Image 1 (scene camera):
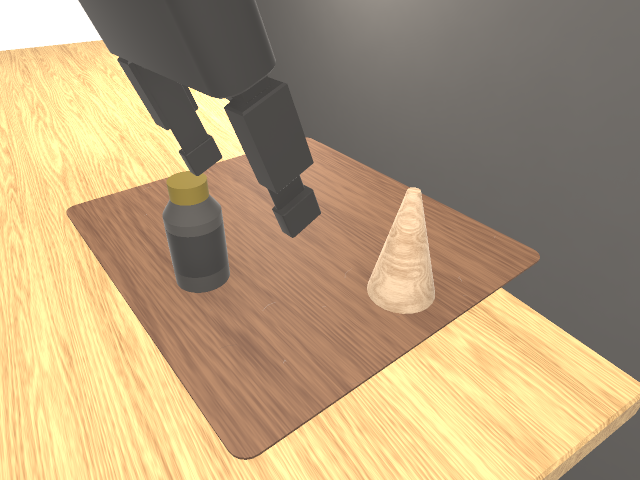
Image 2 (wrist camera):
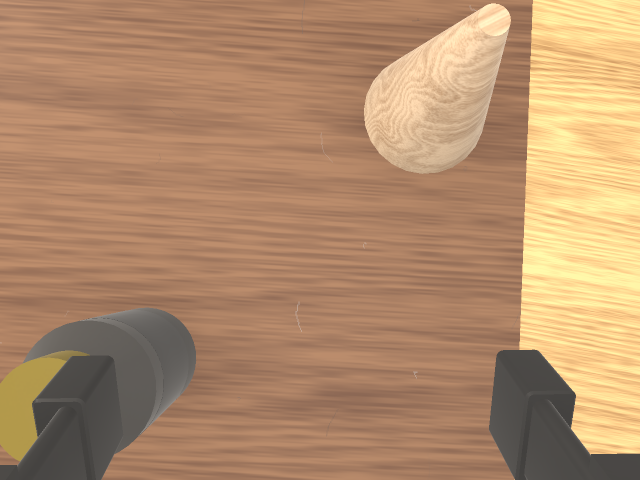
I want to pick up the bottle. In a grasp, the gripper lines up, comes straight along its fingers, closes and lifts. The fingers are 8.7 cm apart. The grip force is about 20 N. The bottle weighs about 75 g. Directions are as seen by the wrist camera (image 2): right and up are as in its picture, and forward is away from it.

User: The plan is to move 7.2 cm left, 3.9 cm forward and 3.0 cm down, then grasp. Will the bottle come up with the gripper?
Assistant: No.

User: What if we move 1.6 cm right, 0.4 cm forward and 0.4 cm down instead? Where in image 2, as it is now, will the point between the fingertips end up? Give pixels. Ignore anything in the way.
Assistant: (372, 405)

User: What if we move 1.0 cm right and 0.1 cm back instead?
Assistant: (349, 395)

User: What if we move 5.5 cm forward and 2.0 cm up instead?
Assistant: (311, 288)

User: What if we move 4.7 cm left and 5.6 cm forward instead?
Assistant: (171, 347)

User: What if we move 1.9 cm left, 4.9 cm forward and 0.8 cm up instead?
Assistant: (253, 325)

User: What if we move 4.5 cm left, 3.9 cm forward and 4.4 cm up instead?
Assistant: (164, 215)

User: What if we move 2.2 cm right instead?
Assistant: (399, 394)

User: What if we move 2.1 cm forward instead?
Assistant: (309, 370)
